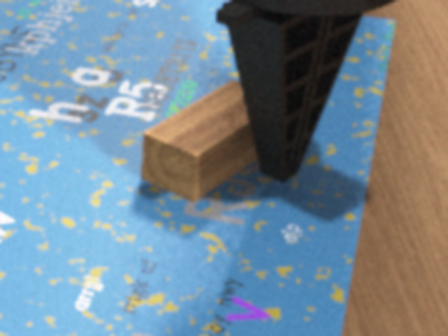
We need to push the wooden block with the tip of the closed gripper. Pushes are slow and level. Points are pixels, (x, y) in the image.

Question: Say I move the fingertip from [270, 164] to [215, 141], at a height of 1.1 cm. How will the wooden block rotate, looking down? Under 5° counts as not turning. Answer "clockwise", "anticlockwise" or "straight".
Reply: straight
